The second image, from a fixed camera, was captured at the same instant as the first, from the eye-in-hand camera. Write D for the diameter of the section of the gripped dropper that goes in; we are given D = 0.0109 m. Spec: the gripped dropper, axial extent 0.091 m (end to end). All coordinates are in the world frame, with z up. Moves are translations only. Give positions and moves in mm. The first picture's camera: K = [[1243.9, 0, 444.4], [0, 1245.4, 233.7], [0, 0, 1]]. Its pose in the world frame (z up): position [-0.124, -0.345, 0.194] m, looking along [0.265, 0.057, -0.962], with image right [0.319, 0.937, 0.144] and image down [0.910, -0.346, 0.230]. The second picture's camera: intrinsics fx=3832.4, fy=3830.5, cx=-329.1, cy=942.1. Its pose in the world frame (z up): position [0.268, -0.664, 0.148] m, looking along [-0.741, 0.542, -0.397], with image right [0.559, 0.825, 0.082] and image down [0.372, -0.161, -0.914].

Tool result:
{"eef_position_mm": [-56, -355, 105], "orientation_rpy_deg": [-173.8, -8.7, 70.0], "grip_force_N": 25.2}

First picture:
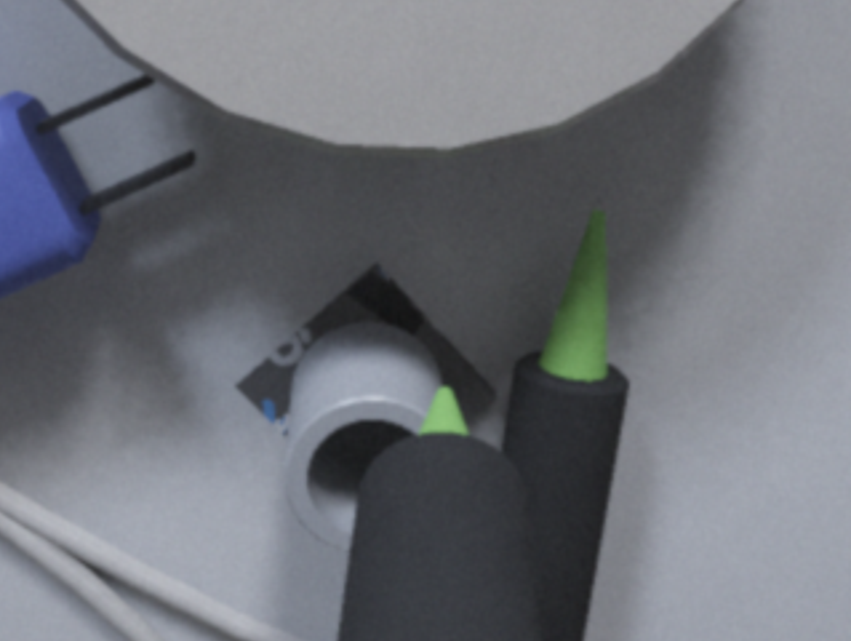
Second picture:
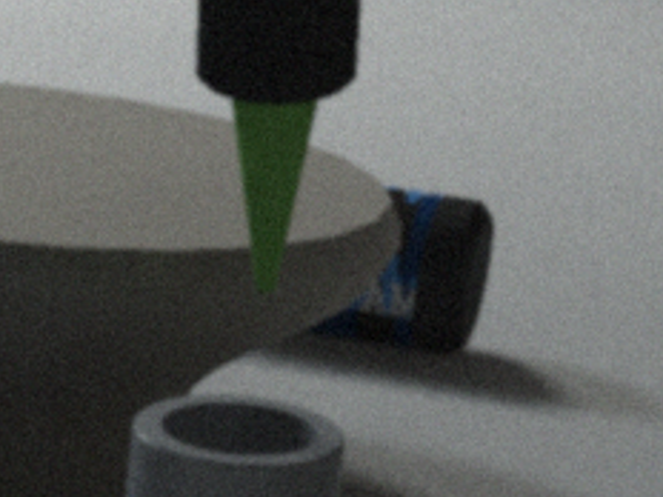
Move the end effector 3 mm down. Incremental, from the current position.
[0, 0, -3]
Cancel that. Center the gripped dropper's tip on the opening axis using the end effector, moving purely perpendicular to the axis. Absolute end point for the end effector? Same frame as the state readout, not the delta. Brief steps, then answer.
Now at [-56, -355, 105]
Move by [13, -14, -2]
x: -56 + 13 = -43
y: -355 - 14 = -369
z: 105 - 2 = 103
Answer: [-43, -369, 103]
